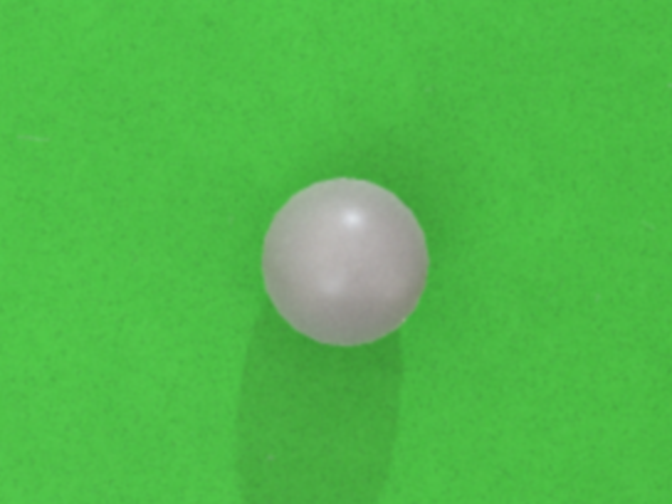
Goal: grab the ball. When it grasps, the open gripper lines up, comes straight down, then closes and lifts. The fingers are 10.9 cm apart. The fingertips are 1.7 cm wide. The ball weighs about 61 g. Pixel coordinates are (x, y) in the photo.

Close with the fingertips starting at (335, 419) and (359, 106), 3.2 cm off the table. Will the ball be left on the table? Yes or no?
No
